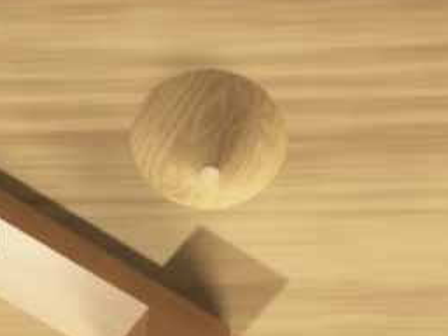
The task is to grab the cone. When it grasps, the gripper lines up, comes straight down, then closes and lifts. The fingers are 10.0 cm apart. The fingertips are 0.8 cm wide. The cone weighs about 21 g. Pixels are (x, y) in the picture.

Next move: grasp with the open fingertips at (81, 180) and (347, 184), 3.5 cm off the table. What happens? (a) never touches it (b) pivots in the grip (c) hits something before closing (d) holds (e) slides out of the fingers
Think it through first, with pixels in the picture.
Way in: clear.
Between the pads: nothing. They close 0.7 cm short of it.
Answer: a
